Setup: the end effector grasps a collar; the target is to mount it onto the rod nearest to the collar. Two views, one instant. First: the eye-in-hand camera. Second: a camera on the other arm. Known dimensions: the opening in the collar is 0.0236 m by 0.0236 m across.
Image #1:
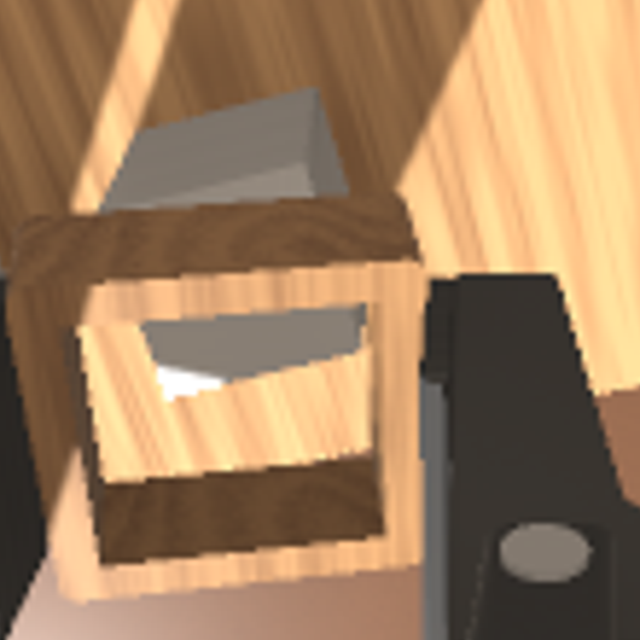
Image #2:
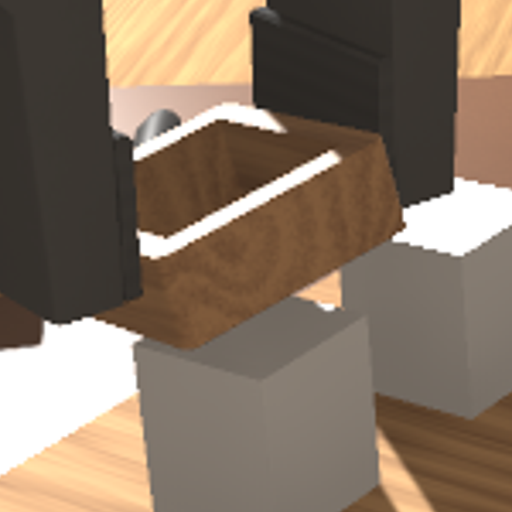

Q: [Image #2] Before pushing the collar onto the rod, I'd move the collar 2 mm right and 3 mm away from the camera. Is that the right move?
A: Not yet. That move goes the wrong way. Swing the collar's rear end 10 deg right, pivoting on its leading end. Turn it 14 deg counterclockwise, as seen from its rear end. Move the collar 2 mm right and 3 mm toward the camera. Then push it straight on.
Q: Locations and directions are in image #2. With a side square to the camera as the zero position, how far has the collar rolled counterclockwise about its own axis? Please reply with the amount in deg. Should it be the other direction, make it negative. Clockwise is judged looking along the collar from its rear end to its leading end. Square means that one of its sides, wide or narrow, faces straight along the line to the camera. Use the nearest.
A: 29
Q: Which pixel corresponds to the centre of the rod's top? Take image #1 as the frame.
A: (233, 285)
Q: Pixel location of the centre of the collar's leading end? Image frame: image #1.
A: (229, 361)
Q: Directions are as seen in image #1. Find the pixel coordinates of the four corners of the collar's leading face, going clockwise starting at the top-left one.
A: (13, 216), (407, 188), (409, 482), (68, 516)
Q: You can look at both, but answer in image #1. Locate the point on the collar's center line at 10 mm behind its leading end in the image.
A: (234, 433)
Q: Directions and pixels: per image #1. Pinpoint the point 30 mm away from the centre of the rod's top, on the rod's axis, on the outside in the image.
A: (189, 470)
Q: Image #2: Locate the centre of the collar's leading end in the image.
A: (222, 265)
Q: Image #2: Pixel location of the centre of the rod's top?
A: (249, 329)
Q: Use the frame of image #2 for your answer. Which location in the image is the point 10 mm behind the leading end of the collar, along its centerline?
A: (196, 183)
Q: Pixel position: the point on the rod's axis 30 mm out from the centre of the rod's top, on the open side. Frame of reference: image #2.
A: (222, 71)
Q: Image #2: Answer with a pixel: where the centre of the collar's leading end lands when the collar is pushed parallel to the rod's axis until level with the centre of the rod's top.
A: (228, 318)
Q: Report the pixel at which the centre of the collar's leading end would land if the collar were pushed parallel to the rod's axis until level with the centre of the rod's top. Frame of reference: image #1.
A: (236, 326)
